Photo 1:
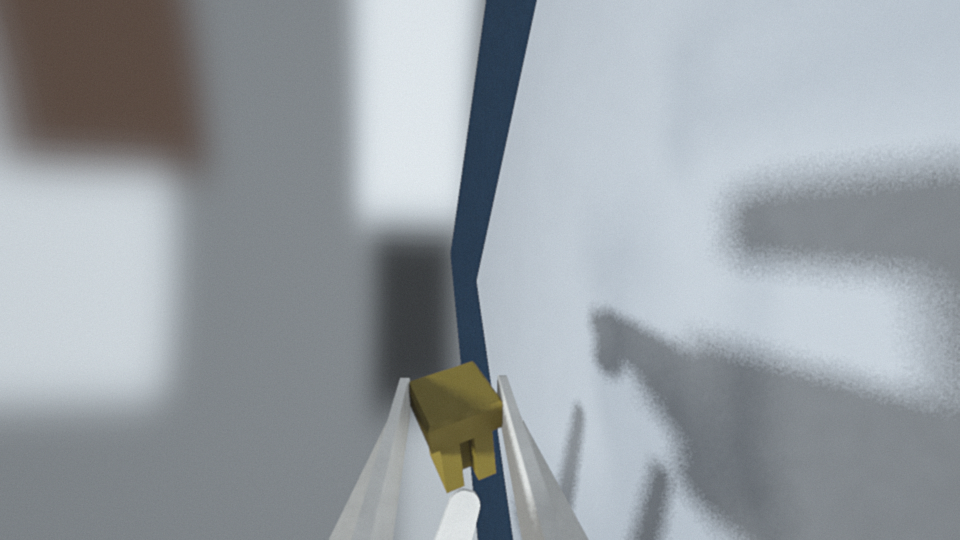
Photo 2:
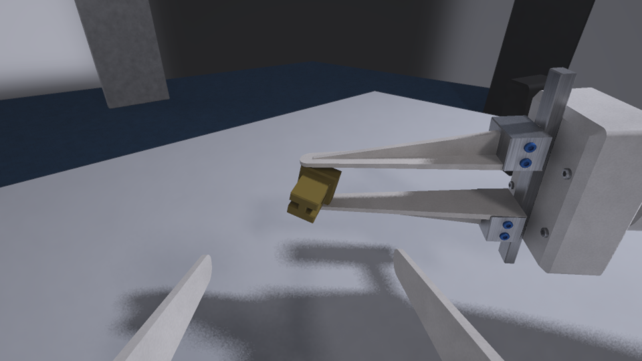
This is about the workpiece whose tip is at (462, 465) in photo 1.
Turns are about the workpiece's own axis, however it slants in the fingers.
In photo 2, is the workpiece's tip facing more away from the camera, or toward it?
toward

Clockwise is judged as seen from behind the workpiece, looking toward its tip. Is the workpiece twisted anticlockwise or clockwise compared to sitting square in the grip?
anticlockwise

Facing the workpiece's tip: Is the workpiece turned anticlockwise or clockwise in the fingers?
clockwise

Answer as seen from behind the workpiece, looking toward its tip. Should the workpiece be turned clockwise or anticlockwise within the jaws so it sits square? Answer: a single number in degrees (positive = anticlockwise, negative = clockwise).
-20
